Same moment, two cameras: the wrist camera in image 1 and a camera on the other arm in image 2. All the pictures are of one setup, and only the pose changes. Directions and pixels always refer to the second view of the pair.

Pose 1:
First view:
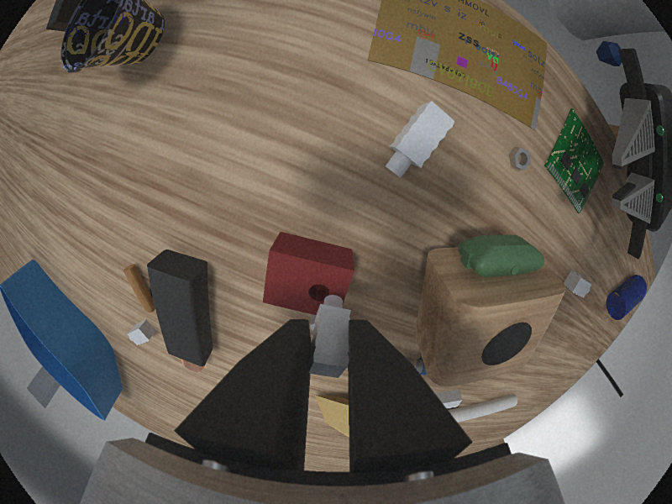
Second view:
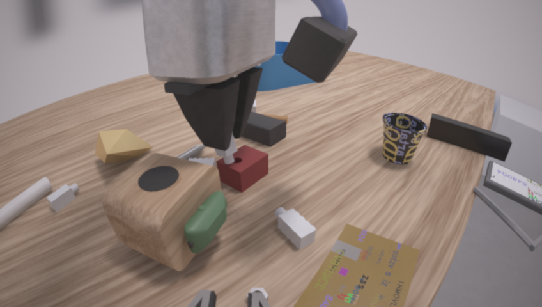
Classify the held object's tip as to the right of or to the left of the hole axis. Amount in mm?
5.6 mm left
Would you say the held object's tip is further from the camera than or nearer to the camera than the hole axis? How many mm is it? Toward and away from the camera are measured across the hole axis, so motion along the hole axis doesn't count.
3.4 mm nearer
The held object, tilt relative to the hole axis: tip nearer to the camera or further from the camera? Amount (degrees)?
10° nearer
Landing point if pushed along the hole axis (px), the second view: [229, 163]

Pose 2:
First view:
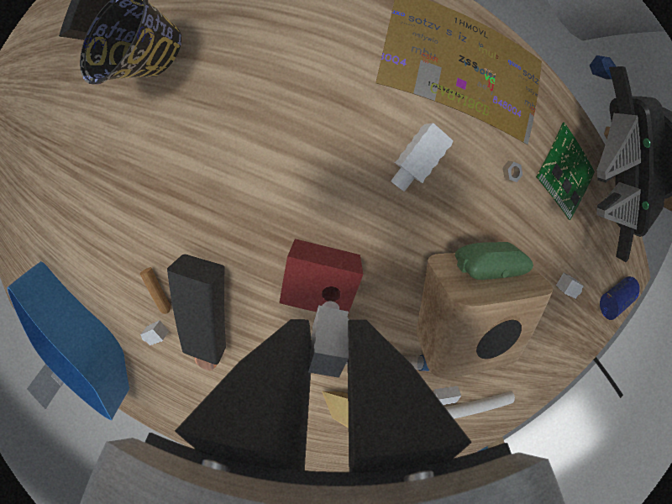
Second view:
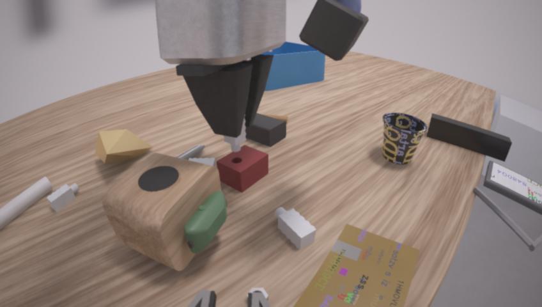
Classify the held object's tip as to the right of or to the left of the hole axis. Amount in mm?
0.0 mm
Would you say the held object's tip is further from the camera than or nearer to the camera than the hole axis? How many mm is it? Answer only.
0.0 mm
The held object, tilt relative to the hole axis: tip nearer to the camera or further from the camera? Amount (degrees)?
0°
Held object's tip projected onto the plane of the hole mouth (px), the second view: [236, 160]

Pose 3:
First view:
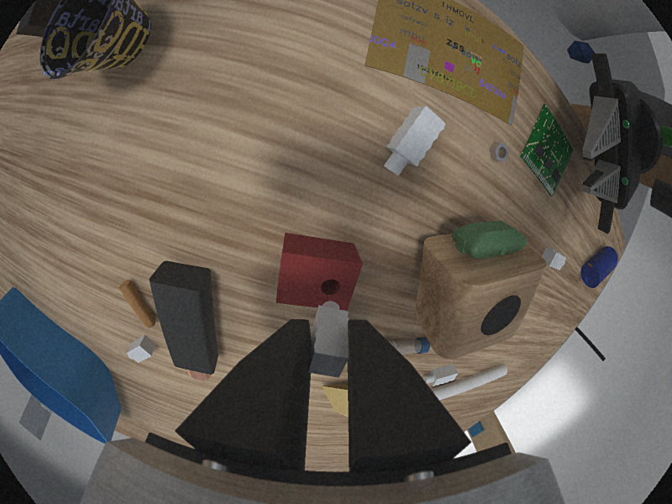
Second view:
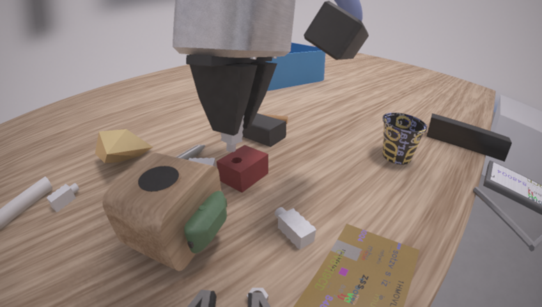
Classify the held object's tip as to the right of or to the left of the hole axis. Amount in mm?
3.7 mm left
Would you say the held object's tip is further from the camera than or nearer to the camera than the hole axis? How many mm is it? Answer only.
3.6 mm further
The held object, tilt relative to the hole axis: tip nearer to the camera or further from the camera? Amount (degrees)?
6° nearer
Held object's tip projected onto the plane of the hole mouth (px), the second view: [231, 158]
